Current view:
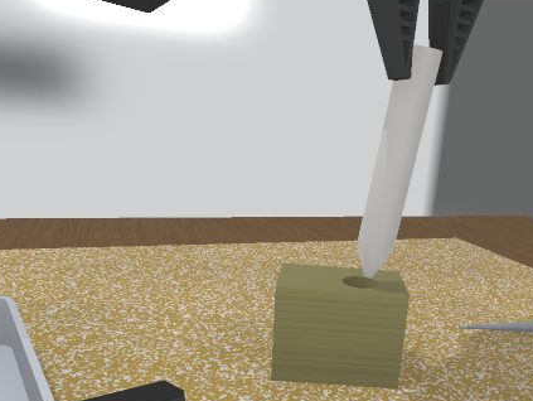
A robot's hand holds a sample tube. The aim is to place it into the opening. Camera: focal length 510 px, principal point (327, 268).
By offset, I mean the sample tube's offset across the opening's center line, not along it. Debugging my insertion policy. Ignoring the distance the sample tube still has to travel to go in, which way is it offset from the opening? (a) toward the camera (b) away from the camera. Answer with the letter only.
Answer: a
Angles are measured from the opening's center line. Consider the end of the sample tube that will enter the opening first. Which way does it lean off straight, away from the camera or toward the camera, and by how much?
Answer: Away from the camera, 3°
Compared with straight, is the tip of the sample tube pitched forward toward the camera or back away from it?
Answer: The tip is pitched back away from the camera.
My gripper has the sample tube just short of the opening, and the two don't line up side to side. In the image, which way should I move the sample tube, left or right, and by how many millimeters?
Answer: Left, 3 mm
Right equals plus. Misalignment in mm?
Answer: 3 mm
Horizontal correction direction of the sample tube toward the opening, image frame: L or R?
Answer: L
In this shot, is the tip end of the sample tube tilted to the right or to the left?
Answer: It's tilted to the left.
